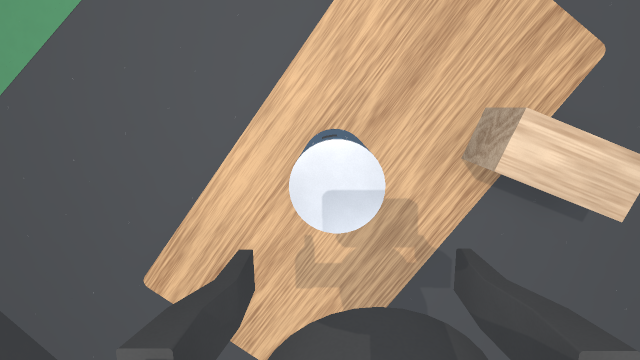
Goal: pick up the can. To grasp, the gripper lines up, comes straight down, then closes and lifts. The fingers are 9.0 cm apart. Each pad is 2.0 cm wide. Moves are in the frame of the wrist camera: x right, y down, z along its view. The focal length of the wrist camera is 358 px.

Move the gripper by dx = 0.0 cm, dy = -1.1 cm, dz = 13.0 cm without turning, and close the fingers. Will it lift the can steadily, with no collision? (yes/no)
no
